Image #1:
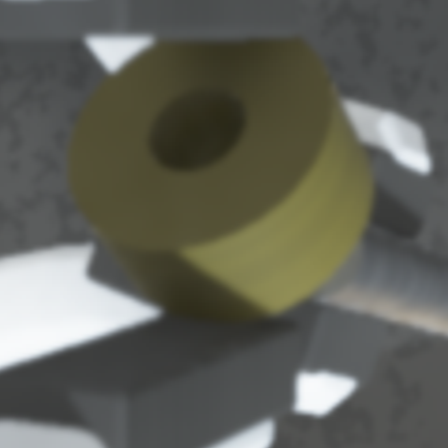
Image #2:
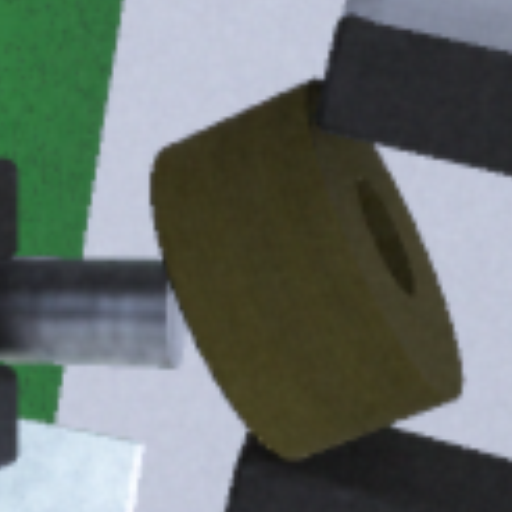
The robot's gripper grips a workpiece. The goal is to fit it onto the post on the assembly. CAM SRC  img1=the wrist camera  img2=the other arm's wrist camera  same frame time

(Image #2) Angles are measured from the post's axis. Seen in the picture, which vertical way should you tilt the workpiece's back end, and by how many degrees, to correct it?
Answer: Down, 23°

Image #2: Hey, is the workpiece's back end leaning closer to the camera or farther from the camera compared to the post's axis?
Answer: closer

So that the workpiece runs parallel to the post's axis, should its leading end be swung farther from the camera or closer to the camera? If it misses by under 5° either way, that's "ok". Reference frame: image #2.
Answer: closer

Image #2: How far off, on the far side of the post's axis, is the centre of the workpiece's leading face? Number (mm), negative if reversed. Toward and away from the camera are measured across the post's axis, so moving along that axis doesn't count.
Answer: -5.0

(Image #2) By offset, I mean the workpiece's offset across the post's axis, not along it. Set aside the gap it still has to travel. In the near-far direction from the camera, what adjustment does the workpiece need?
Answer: Move it farther from the camera.

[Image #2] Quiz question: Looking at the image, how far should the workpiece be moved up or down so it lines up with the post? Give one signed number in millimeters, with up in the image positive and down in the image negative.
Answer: -0.8 mm
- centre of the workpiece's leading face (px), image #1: (244, 207)
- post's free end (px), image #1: (319, 253)
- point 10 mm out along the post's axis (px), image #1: (263, 235)
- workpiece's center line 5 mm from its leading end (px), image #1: (221, 168)
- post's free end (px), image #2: (177, 314)
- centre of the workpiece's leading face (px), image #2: (230, 301)
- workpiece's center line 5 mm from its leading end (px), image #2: (308, 268)
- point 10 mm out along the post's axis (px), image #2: (342, 319)
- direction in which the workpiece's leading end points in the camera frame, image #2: [-0.83, 0.41, 0.39]
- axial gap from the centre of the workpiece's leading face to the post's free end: 4.1 mm
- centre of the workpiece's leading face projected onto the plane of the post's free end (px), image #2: (161, 299)
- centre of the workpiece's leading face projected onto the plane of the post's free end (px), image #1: (267, 215)

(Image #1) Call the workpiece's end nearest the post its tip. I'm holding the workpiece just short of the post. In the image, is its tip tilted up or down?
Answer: Down

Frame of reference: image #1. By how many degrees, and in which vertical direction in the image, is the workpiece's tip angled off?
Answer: 24° down

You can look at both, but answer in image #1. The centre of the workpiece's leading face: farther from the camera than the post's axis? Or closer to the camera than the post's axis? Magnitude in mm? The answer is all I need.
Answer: farther, 4.9 mm

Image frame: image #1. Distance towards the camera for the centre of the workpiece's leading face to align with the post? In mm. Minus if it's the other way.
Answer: 4.9
